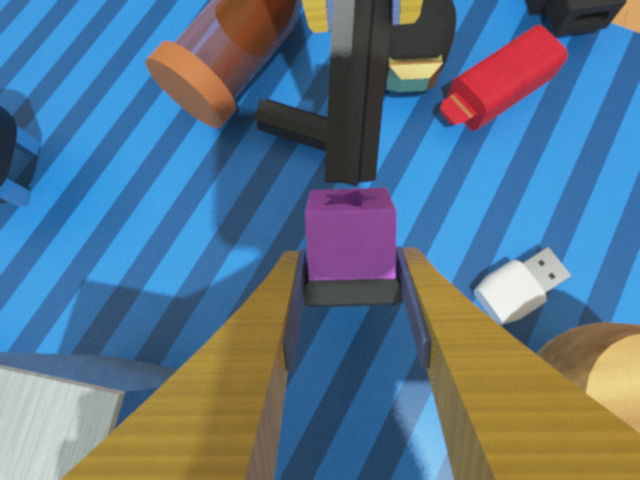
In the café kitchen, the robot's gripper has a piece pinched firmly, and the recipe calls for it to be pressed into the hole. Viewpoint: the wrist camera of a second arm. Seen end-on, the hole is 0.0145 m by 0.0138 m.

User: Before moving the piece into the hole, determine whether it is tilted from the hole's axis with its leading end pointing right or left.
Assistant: Left
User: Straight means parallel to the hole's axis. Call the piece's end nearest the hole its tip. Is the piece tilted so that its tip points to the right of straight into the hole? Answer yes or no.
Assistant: no
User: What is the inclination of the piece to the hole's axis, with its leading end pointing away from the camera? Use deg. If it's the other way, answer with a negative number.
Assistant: 0
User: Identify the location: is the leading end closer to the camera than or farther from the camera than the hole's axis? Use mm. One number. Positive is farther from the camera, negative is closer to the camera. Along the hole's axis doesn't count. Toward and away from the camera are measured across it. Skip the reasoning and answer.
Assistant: 1.5
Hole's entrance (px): (349, 198)
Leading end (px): (347, 180)
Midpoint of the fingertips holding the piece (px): (362, 23)
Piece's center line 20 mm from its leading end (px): (353, 91)
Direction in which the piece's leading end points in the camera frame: [-0.05, 0.93, 0.37]
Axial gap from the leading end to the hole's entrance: 4.2 mm
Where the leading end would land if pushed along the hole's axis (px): (347, 197)
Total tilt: 5°
